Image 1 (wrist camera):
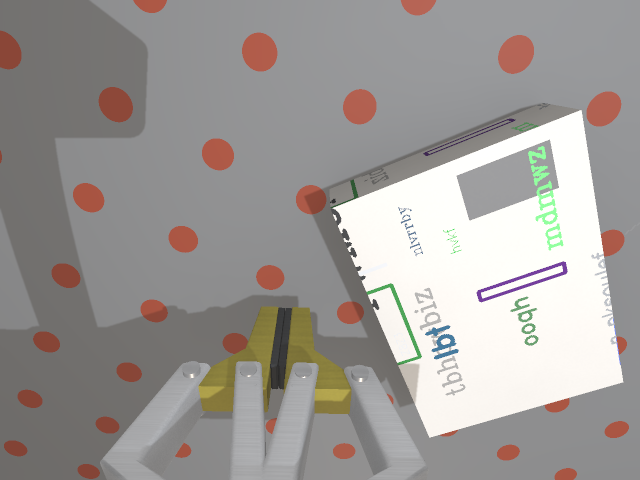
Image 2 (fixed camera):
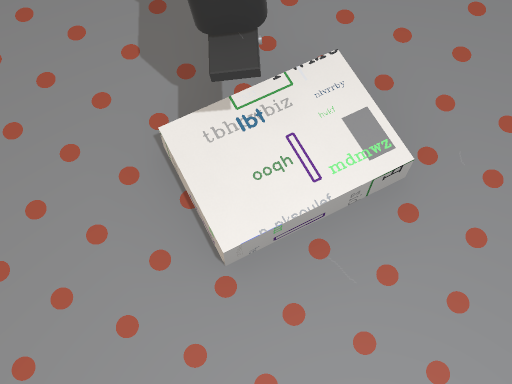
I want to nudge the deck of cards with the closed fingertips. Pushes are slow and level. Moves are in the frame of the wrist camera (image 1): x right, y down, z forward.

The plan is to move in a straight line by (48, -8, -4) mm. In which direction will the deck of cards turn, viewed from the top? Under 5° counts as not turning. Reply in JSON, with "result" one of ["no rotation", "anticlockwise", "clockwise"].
{"result": "no rotation"}
